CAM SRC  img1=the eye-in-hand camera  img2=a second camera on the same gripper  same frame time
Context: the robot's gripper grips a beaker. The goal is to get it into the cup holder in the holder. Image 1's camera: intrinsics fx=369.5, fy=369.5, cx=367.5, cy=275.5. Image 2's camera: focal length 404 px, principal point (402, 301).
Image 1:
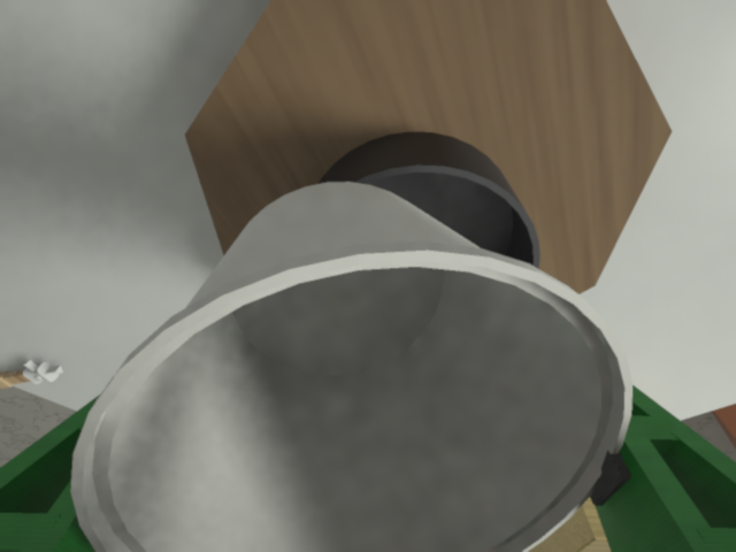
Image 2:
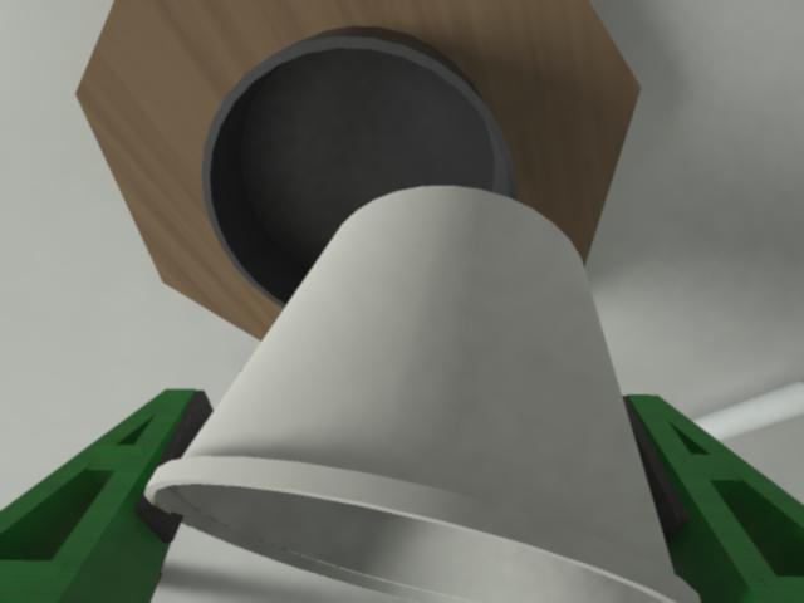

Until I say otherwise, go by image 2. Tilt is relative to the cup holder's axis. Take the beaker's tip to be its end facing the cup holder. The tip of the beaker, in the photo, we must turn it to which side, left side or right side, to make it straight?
left
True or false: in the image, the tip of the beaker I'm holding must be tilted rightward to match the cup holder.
False
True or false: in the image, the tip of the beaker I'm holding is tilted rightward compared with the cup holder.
True
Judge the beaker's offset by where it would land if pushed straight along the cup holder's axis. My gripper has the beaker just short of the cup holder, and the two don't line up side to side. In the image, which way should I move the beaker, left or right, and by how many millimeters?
Left, 19.8 mm
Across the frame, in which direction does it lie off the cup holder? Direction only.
right
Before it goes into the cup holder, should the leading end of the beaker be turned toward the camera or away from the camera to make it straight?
away
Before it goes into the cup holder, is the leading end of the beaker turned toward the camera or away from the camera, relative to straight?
toward
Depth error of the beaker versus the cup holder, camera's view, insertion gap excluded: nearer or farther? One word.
farther
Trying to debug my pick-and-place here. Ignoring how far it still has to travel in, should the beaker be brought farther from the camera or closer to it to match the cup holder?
Closer
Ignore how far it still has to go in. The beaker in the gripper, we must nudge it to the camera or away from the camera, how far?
To the camera, 9.0 mm.
